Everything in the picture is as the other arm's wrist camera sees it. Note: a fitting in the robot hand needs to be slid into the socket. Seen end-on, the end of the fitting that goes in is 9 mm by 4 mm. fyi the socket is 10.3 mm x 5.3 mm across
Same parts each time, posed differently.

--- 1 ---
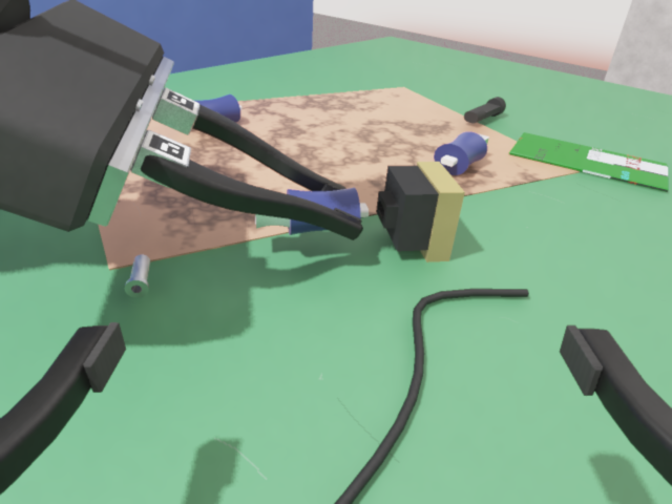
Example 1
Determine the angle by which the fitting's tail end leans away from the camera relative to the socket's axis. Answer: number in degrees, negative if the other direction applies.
0
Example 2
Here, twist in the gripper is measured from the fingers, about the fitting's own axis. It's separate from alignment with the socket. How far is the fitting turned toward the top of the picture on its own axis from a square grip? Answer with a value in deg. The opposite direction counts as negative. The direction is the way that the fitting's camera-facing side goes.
0
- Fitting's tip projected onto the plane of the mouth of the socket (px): (381, 209)
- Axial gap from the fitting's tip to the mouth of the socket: 7.3 mm

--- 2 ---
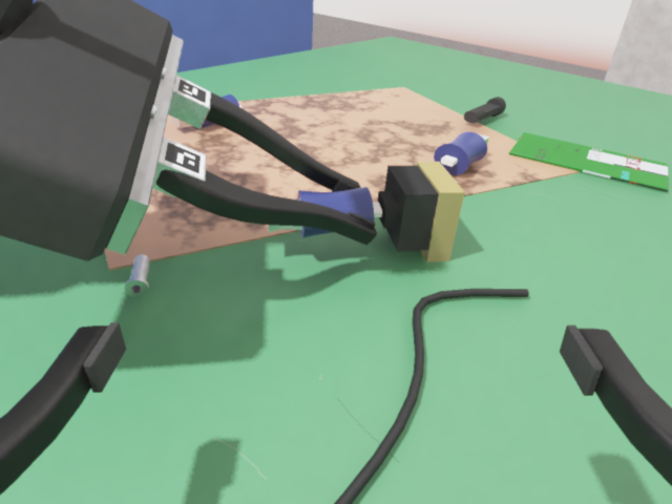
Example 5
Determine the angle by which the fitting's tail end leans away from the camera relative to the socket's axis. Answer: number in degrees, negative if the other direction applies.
1
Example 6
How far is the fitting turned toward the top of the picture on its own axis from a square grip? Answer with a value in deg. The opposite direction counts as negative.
0
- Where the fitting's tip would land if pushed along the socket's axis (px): (384, 209)
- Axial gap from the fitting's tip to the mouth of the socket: 2.1 mm

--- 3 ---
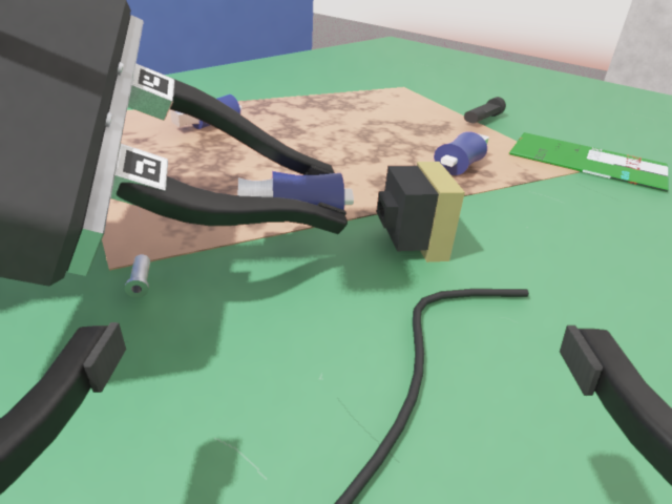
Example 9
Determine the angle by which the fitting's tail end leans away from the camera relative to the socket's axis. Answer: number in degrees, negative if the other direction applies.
1
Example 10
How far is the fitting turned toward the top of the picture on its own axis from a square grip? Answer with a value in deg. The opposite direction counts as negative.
0
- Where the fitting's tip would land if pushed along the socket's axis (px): (382, 196)
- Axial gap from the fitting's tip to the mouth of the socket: 14.7 mm

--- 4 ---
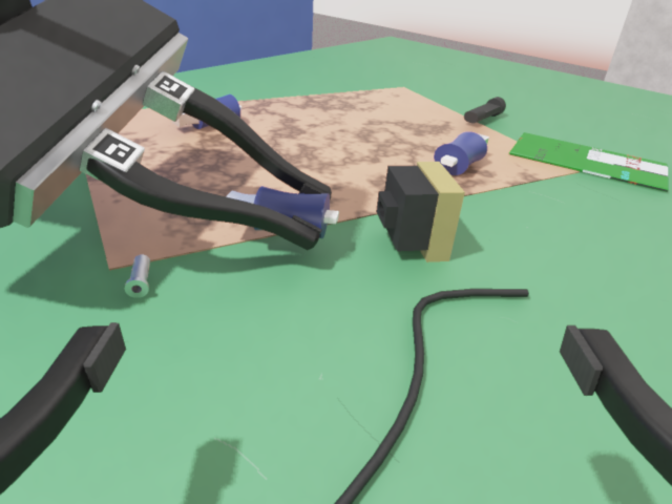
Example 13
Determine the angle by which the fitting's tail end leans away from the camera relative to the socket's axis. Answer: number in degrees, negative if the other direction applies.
16
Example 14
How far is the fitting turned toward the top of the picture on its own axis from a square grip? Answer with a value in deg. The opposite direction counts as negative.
17
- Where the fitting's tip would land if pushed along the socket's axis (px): (383, 216)
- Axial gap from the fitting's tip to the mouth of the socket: 22.4 mm

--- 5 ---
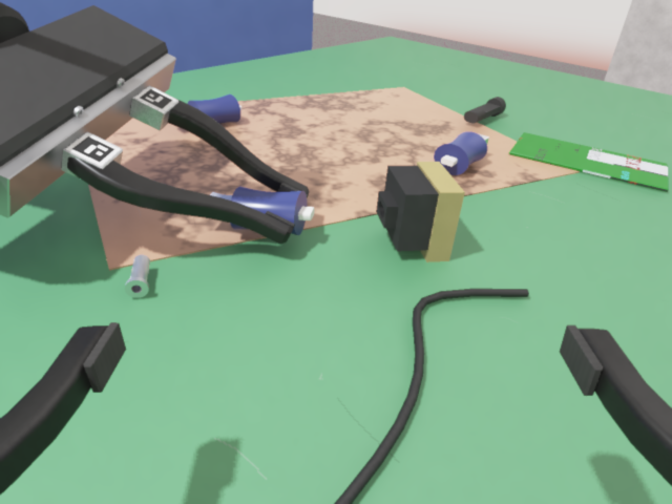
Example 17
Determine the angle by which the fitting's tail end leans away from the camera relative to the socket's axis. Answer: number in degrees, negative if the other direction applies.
21
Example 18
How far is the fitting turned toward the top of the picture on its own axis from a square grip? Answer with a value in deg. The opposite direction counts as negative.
7
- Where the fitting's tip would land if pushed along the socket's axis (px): (378, 212)
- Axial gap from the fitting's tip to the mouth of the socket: 33.1 mm

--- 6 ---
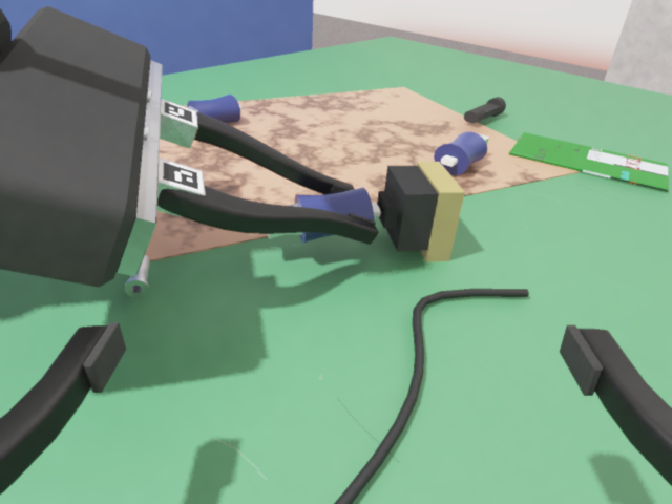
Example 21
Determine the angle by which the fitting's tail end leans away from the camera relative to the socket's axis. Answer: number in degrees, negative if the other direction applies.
-3
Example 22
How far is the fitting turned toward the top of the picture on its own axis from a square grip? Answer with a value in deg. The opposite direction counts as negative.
-5
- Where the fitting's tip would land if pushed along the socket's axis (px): (383, 208)
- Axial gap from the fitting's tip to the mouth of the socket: 2.9 mm
